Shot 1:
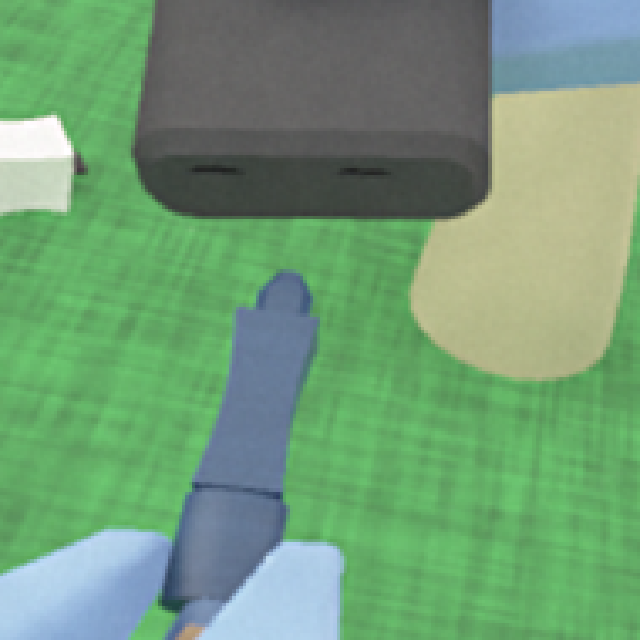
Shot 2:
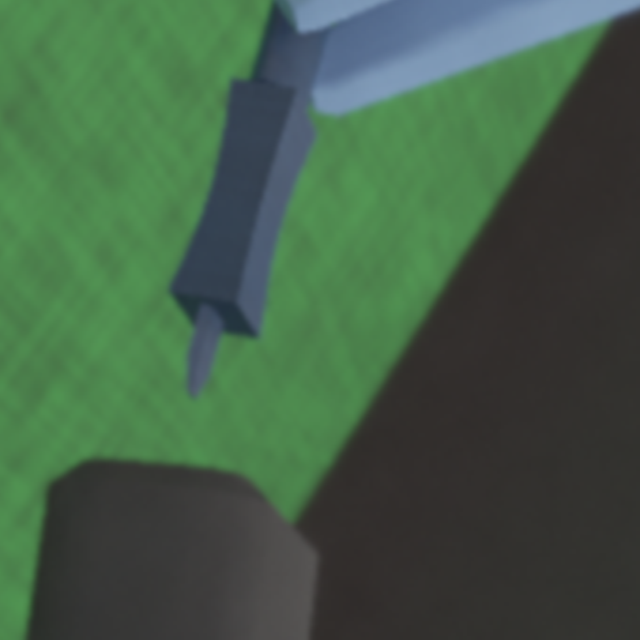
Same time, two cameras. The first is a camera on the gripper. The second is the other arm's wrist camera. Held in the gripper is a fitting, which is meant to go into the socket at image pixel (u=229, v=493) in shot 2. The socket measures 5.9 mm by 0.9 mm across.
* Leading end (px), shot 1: (290, 271)
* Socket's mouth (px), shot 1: (363, 172)
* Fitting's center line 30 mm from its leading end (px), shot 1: (225, 553)
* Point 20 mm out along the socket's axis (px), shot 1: (352, 355)
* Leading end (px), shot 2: (191, 396)
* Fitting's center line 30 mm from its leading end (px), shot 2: (290, 55)
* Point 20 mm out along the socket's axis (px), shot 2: (262, 227)
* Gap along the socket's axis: 8.3 mm
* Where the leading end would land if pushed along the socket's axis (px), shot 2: (177, 503)
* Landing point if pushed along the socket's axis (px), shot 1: (296, 200)
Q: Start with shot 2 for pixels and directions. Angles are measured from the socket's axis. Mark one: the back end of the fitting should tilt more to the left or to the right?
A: left
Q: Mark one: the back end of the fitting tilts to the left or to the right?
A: right
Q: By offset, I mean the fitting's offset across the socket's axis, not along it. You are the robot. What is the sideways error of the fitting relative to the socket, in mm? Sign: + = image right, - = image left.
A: -3.5 mm
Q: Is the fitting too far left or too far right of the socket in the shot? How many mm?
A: Left, 3.5 mm
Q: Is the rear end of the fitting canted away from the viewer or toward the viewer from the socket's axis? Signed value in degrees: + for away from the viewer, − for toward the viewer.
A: 4
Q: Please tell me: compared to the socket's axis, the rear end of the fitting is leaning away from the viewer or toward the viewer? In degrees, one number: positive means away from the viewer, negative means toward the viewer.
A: 4
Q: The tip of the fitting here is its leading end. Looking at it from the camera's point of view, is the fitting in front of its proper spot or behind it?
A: behind
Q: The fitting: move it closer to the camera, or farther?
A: Closer
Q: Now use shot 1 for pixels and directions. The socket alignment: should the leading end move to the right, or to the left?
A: Right
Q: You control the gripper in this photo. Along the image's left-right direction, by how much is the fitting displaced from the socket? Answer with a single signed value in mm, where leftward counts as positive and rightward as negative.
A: +6.2 mm
